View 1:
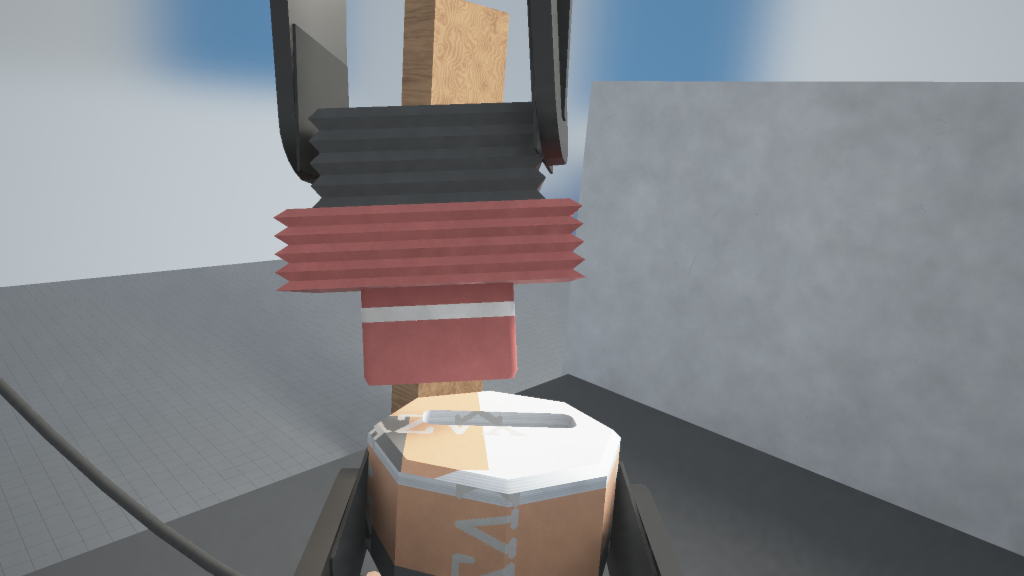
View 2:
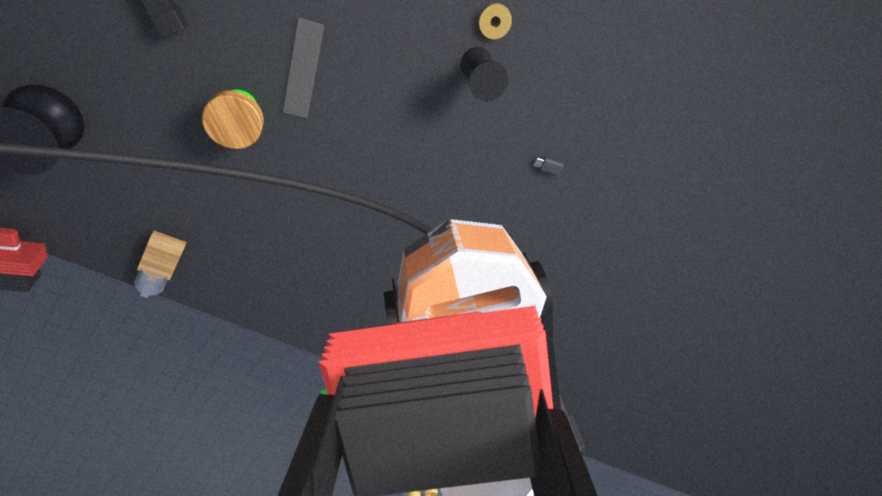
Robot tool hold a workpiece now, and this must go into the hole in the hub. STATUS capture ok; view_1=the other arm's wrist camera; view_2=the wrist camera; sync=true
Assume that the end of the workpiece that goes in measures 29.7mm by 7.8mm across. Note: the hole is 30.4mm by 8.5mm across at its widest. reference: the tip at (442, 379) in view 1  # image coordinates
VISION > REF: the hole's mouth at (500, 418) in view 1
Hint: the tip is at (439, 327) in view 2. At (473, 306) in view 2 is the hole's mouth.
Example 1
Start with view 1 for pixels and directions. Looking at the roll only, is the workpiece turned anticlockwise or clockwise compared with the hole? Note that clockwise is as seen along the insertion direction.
Clockwise

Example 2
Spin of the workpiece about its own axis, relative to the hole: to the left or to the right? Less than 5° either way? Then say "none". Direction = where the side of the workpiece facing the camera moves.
none

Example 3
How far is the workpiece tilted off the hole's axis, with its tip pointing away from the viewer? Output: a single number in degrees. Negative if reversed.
-9

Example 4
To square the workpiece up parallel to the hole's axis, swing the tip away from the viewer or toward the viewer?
Away

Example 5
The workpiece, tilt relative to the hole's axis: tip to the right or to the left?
Right

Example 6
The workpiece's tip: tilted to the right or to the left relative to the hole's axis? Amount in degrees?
6° right

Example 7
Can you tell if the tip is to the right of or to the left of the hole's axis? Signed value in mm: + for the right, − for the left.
-11.9

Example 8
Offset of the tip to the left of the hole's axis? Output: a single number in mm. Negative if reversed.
11.9

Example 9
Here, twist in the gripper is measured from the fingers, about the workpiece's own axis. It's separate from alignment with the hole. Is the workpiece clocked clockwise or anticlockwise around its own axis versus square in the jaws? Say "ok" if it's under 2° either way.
Anticlockwise
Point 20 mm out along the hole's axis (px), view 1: (506, 320)
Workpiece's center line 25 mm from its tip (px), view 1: (436, 253)
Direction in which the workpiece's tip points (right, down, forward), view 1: [0.05, 1.00, -0.03]
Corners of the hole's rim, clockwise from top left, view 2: (424, 307), (518, 283), (522, 305), (429, 328)
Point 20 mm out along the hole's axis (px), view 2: (486, 347)
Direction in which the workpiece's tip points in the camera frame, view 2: [0.01, -0.35, 0.94]
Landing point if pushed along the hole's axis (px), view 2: (436, 313)
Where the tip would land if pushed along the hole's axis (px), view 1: (440, 415)

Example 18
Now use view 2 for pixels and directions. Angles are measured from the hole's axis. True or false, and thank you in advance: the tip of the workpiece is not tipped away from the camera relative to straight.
False

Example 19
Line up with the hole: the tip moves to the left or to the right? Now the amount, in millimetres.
11.9 mm right

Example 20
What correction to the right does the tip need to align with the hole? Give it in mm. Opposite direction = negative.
11.9

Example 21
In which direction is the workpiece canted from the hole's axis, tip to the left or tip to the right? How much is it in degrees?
5° right

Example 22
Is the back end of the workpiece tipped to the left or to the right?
left
